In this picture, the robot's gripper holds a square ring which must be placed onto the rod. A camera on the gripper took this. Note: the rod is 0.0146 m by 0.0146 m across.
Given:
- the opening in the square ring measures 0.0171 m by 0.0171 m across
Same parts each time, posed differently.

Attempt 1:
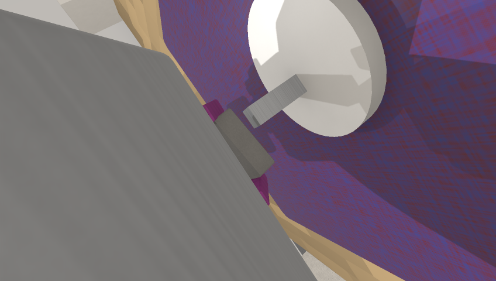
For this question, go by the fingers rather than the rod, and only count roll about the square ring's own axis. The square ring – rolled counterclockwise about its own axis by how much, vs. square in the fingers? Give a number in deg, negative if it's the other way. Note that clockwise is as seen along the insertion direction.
11

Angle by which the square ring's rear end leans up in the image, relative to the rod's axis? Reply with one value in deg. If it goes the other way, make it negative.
-4

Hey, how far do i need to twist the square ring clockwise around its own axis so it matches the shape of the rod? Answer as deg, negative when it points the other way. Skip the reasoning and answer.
3

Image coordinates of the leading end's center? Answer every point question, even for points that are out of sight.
(241, 142)

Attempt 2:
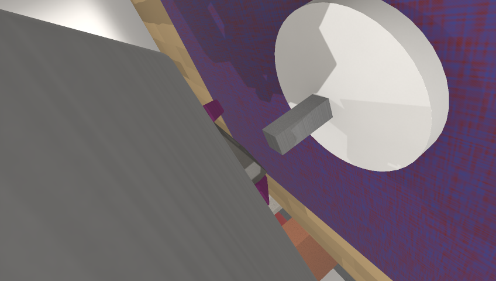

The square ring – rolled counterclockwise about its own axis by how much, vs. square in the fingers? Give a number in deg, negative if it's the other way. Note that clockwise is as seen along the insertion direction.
-17

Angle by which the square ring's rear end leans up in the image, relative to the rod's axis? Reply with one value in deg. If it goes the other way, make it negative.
-13

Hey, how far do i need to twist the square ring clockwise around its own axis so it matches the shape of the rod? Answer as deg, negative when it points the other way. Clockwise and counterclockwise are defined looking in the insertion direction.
6

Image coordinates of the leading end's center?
(235, 142)

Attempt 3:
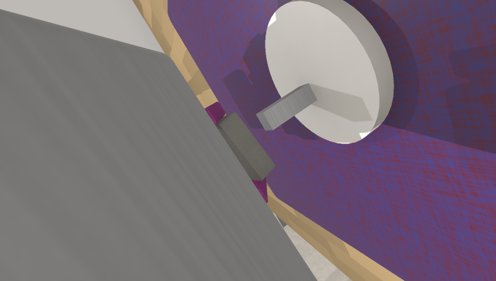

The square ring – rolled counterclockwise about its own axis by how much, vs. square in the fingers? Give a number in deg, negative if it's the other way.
0

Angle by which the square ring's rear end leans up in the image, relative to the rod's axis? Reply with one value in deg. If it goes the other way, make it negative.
-8

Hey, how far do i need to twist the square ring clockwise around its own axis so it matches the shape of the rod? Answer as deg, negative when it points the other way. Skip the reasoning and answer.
0

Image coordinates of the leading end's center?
(241, 142)

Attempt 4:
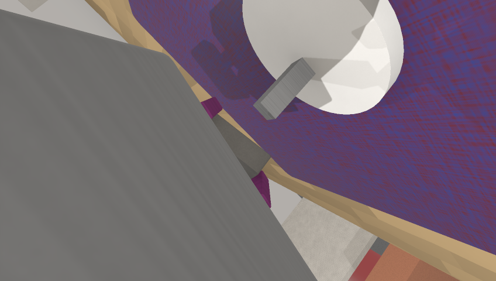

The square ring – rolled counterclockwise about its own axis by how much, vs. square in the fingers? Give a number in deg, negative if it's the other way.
20

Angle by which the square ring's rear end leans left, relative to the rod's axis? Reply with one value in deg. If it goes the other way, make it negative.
-3

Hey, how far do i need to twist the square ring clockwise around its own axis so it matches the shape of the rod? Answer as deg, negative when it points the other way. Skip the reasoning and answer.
18

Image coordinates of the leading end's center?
(239, 142)

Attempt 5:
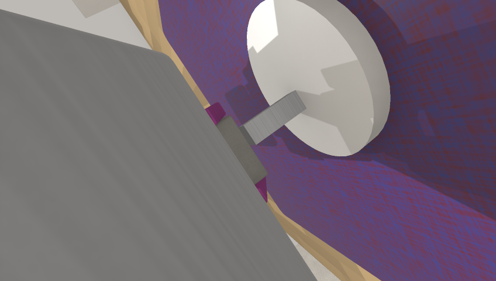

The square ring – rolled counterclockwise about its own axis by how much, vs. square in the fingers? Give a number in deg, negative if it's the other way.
0

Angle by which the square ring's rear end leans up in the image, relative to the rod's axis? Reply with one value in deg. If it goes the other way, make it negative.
-1

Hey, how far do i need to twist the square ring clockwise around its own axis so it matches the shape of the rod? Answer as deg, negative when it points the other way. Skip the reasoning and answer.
-5

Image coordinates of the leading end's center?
(240, 144)

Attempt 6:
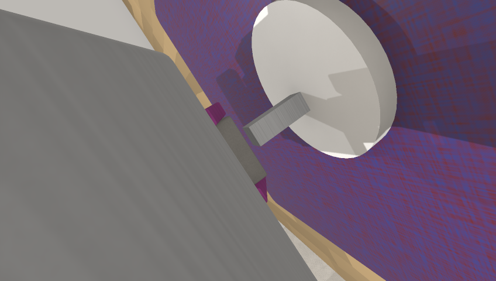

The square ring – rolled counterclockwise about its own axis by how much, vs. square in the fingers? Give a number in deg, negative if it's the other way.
0

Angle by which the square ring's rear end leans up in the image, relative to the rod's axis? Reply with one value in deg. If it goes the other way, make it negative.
0

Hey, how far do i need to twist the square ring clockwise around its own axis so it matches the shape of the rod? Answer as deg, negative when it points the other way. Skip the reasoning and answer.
0

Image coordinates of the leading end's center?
(239, 144)
